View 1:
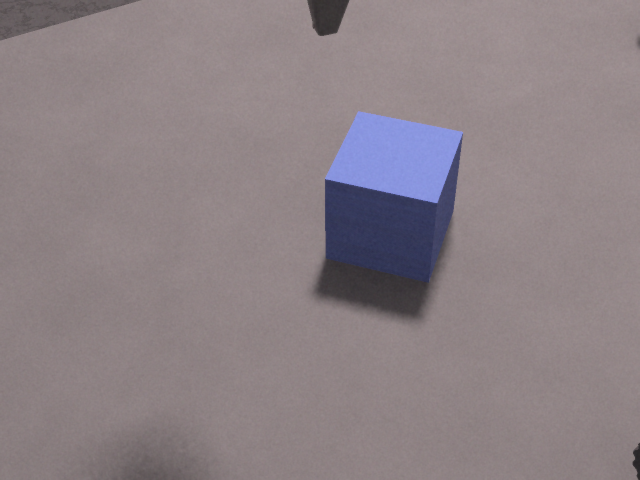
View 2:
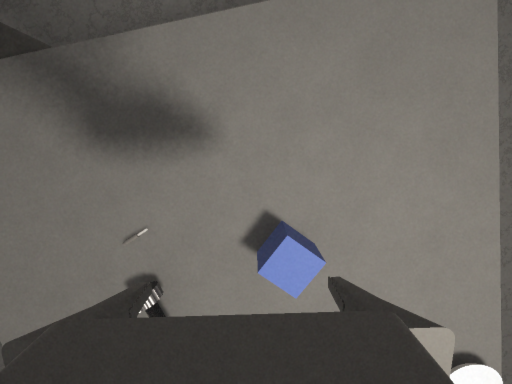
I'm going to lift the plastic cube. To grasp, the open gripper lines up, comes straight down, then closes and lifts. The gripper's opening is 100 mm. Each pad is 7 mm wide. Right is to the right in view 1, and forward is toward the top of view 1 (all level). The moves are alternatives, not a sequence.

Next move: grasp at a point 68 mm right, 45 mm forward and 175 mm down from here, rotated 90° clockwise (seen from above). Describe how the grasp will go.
It slips out of the fingers as they lift.

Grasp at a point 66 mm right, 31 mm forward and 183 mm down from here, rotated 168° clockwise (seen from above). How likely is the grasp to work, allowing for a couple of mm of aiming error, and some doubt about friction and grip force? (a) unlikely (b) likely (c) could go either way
a

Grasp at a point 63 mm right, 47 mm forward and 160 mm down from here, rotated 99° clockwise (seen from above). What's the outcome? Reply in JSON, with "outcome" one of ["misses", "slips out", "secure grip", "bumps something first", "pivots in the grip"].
{"outcome": "misses"}

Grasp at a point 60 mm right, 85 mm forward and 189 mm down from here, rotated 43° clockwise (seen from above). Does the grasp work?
Yes

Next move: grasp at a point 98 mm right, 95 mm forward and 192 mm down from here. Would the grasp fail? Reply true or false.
true

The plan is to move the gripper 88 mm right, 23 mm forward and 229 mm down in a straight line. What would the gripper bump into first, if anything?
The plastic cube

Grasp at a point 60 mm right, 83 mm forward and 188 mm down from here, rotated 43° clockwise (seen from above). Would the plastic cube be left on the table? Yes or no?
No

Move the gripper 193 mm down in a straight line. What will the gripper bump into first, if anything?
Nothing

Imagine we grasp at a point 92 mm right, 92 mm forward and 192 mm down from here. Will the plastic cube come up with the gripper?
No

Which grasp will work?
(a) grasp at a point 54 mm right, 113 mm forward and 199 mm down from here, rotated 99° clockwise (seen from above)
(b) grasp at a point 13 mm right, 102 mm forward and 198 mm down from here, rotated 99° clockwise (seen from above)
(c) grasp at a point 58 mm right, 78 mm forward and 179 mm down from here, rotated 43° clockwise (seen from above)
(c)
